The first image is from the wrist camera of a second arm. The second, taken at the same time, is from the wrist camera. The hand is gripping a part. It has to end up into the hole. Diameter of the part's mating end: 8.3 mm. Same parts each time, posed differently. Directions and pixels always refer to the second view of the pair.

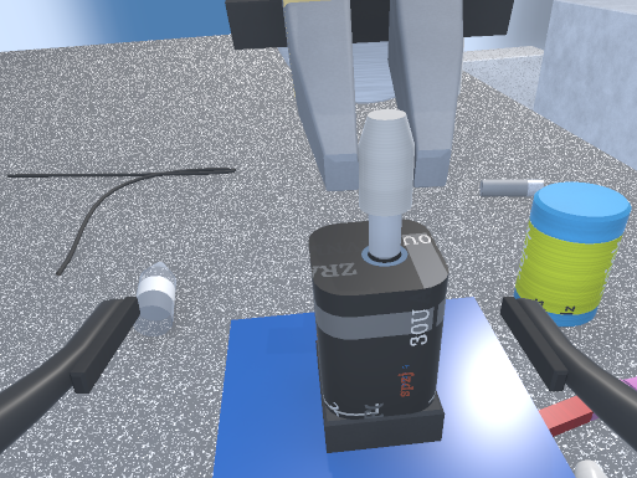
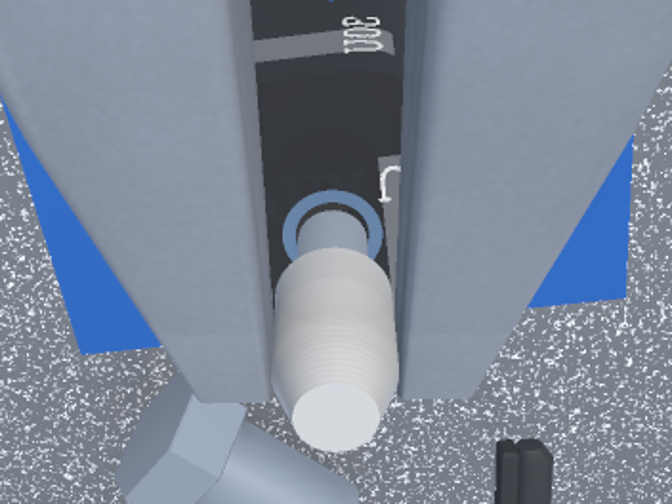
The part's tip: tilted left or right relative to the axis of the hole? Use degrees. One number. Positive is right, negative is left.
0.0
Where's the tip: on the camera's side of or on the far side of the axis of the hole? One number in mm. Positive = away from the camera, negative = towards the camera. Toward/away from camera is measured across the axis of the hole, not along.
0.0
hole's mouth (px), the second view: [332, 235]
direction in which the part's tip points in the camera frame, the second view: [-0.01, -0.63, 0.78]

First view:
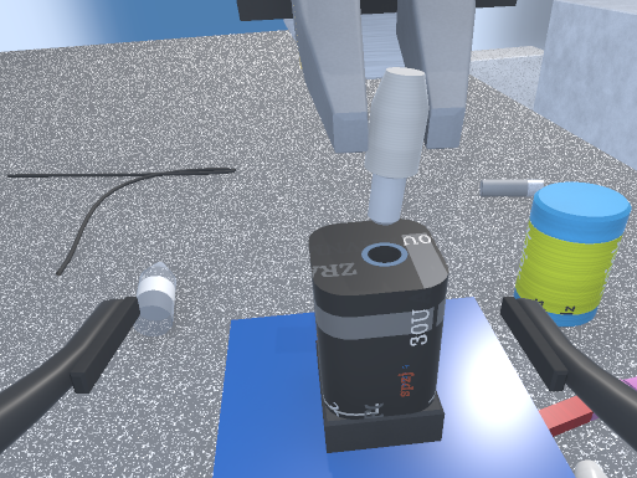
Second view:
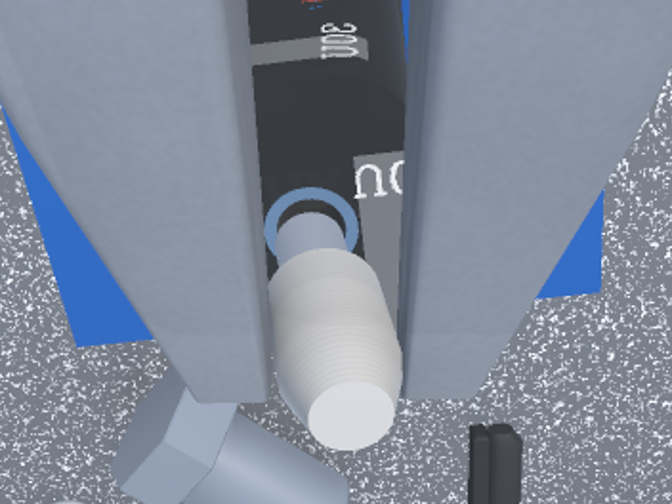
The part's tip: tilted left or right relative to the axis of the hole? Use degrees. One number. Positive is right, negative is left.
-7.1
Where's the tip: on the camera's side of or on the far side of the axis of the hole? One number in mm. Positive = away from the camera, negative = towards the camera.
-3.4
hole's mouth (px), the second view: [311, 230]
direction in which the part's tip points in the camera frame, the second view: [-0.13, -0.61, 0.78]

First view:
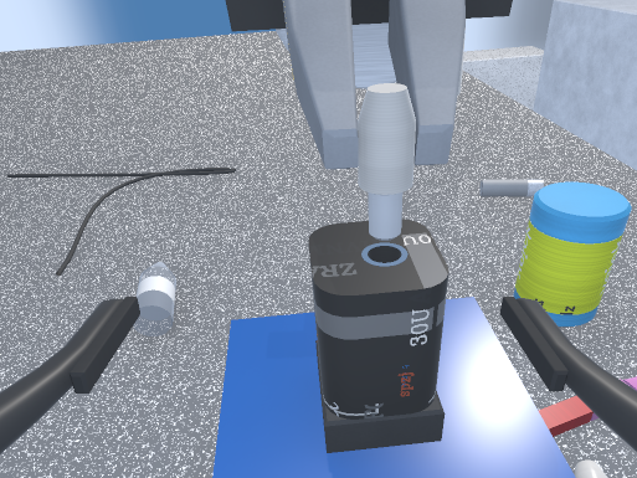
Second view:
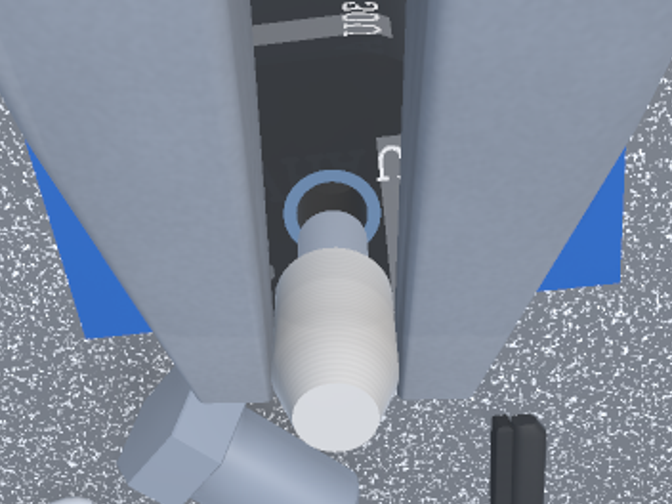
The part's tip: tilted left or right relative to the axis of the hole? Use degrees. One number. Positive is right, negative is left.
0.0
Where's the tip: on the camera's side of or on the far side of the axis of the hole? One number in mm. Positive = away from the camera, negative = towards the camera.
0.0
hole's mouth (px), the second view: [332, 214]
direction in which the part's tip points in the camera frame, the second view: [-0.01, -0.62, 0.78]
